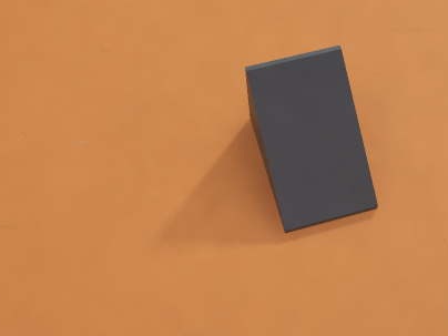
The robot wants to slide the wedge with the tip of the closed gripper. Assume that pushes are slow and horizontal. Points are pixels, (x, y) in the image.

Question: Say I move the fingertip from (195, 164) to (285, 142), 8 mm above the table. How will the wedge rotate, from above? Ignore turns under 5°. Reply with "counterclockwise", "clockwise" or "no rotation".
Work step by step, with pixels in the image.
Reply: In the image, it goes mostly right.
The center of mass is at (306, 130). Projected to the push's height, it's at (306, 135).
The push's line passes through the center of mass.
Pushing right, through the center of mass, slides it with almost no turn.
Answer: no rotation
